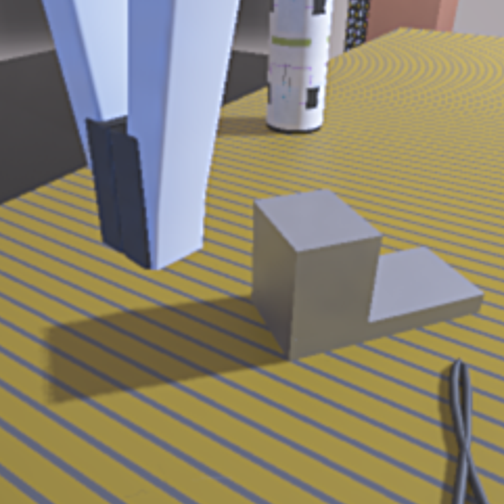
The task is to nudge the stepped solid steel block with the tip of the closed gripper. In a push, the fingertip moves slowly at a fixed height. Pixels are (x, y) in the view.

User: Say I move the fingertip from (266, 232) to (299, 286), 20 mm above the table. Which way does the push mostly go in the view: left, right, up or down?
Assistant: down

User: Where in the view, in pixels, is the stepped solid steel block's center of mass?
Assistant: (333, 276)

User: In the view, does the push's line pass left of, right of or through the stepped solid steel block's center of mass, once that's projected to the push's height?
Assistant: Left of it

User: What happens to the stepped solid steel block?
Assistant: It slides, and turns counterclockwise by about 35° (seen from above).
